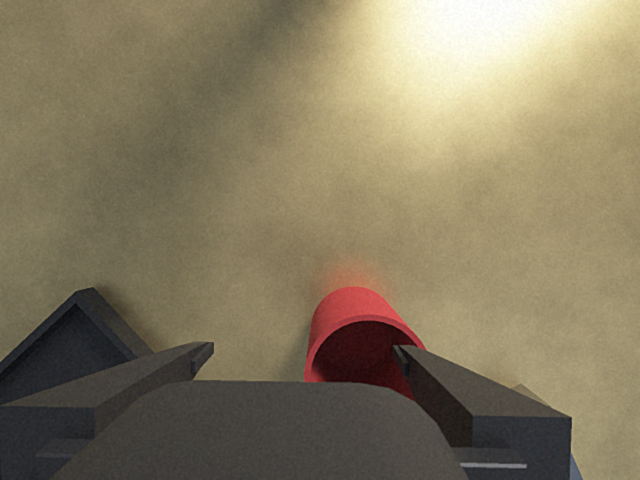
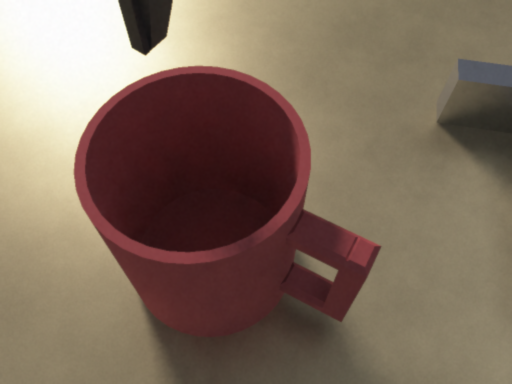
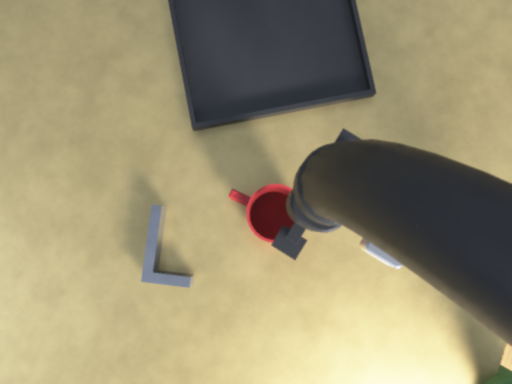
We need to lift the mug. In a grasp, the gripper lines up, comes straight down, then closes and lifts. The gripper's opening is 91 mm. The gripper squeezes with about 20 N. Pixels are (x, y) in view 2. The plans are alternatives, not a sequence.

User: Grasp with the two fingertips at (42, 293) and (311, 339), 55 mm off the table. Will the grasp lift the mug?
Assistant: No

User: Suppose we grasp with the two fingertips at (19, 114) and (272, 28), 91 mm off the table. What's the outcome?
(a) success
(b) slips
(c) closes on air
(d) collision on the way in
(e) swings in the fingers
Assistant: c

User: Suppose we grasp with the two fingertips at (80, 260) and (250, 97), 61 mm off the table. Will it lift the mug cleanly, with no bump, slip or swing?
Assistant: Yes.

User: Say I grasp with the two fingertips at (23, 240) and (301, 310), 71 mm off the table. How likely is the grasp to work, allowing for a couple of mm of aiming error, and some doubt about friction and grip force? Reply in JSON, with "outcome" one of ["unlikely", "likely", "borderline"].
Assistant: {"outcome": "unlikely"}

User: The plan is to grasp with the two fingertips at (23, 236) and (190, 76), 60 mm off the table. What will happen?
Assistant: It slips out as the fingers close.
